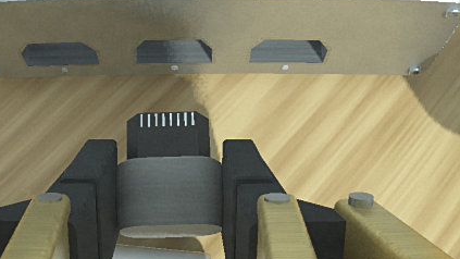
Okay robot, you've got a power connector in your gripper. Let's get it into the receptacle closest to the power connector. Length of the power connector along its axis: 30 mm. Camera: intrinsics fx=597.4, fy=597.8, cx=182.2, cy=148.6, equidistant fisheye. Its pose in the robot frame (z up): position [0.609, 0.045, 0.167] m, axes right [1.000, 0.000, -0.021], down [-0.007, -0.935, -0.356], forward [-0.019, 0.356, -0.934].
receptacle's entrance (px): (173, 51)
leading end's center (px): (167, 120)
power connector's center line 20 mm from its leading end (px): (169, 193)
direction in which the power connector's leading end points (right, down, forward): [-0.03, -0.94, 0.34]
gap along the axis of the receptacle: 23.6 mm
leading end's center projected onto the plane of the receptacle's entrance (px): (168, 45)
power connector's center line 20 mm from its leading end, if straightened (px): (166, 192)

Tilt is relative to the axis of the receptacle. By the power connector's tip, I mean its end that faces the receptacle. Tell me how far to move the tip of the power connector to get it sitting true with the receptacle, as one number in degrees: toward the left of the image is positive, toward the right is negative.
-2°

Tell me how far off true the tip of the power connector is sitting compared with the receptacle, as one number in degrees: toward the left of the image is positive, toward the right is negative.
2°

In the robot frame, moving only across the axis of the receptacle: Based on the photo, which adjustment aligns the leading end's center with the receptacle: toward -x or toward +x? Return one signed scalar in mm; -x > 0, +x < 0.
-1.2

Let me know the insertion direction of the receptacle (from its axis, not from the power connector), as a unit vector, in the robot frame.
[0.00, 1.00, 0.00]

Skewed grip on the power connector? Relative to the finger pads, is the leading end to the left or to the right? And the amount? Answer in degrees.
2 degrees left

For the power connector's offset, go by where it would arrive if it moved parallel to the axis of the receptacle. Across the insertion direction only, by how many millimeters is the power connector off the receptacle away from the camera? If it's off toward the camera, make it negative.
-3.7 mm

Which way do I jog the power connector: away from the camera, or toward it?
away

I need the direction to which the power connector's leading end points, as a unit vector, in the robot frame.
[-0.03, 1.00, 0.02]

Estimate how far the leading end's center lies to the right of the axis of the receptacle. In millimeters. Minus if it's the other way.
-1.4

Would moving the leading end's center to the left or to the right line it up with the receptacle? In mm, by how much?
1.4 mm right
